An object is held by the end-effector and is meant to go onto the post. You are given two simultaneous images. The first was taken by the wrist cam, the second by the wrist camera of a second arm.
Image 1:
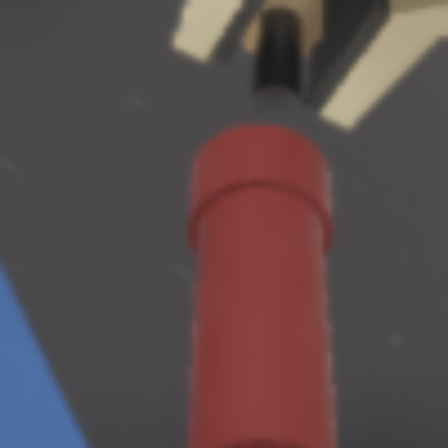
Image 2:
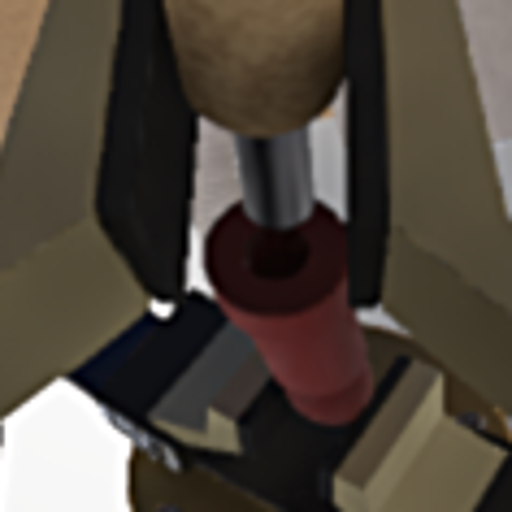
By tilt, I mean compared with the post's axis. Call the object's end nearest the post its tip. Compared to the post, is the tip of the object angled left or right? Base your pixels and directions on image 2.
Left.
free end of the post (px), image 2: (278, 198)
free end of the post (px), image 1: (275, 108)
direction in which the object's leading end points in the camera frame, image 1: [-0.04, -0.59, 0.81]
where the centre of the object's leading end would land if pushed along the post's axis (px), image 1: (265, 108)
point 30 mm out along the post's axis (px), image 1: (264, 287)
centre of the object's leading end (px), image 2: (275, 251)
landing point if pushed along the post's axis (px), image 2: (267, 191)
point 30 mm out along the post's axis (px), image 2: (294, 317)
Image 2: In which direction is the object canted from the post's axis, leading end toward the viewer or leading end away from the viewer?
toward
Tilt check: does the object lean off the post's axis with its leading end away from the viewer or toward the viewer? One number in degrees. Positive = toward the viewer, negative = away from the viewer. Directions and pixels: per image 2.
+2
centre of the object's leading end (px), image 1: (260, 176)
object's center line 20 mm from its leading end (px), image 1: (260, 322)
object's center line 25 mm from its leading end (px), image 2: (305, 326)
